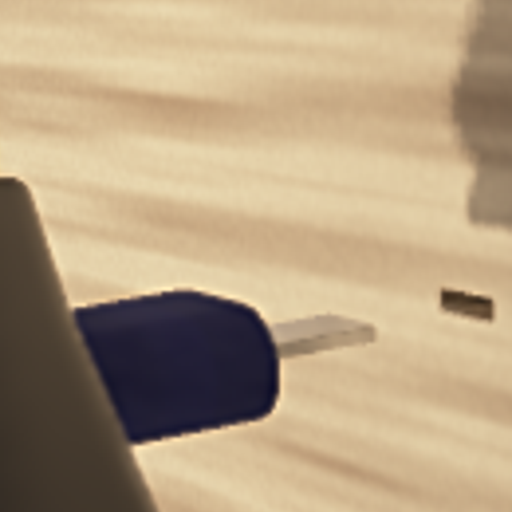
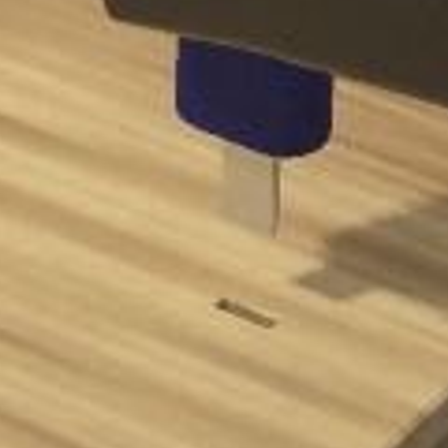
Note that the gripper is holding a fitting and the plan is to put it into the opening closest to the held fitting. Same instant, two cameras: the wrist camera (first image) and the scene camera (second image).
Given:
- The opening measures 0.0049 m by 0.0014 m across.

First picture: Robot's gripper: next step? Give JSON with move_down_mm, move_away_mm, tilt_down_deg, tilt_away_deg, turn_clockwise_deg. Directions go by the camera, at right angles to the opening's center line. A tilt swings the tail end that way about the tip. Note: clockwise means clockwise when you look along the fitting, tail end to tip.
{"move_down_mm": -0.1, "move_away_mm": 0.0, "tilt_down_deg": 0, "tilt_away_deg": 0, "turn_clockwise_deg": 0}

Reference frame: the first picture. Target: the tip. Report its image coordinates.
(352, 327)

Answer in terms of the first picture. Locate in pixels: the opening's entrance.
(464, 304)

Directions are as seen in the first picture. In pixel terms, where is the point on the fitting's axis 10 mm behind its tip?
(204, 355)

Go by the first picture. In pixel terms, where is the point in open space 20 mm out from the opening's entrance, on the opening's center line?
(173, 360)

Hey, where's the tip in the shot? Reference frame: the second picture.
(249, 223)

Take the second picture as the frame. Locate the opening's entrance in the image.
(246, 311)

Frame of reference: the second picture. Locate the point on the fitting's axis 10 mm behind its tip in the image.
(253, 107)

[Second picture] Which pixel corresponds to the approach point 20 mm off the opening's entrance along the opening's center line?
(254, 83)

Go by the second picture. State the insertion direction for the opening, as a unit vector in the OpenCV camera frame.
[-0.01, 0.84, 0.55]

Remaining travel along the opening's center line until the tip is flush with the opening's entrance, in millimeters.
8.0 mm

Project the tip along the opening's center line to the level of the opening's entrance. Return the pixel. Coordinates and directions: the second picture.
(246, 312)

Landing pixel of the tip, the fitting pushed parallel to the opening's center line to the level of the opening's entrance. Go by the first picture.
(465, 305)
